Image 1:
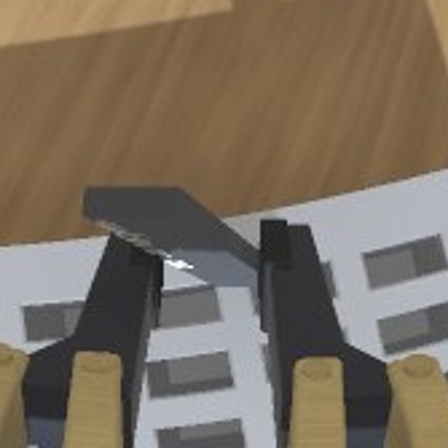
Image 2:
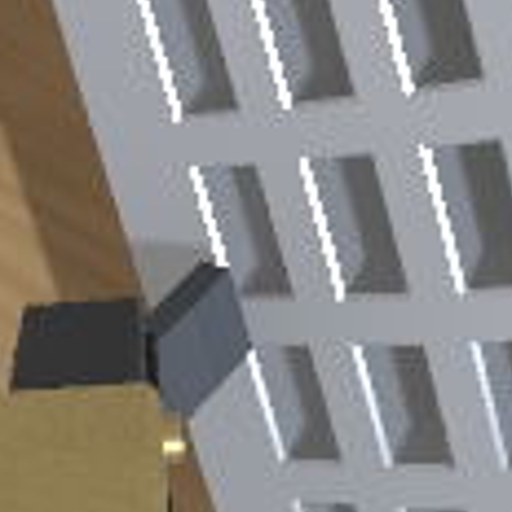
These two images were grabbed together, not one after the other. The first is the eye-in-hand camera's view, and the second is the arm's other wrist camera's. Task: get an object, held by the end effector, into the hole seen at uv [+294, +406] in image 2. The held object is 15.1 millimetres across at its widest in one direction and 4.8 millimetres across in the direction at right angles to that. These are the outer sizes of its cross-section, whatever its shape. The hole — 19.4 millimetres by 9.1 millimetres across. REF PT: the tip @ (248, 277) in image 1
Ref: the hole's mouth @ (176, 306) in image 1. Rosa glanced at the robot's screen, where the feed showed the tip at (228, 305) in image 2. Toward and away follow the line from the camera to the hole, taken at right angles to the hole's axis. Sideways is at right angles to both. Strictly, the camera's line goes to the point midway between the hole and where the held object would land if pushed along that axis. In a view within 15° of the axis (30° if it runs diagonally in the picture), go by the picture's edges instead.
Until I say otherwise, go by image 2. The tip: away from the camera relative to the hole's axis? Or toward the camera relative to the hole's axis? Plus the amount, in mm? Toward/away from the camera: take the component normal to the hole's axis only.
7 mm toward

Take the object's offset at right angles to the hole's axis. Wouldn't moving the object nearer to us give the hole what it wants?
No

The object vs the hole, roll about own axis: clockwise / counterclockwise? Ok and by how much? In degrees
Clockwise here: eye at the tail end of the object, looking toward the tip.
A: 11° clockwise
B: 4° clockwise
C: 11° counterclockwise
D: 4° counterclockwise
A

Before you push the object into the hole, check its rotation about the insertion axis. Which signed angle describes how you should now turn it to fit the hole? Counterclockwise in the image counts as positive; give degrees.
+11°

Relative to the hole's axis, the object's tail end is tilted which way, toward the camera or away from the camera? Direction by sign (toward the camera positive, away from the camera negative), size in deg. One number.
-13
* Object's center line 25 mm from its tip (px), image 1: (220, 260)
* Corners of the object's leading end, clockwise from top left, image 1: (217, 267), (280, 266), (280, 286), (216, 287)
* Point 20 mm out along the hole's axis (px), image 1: (167, 305)
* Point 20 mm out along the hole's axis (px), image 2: (216, 485)
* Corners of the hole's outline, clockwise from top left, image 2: (248, 347), (305, 348), (339, 463), (283, 460)
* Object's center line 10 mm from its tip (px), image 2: (184, 350)
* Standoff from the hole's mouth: 2 mm
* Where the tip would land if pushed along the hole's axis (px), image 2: (235, 298)
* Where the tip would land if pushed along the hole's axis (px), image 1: (248, 277)

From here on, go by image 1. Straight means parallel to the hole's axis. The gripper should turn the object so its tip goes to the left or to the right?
So the tip goes to the left.

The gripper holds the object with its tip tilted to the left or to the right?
The tip is tilted to the right.
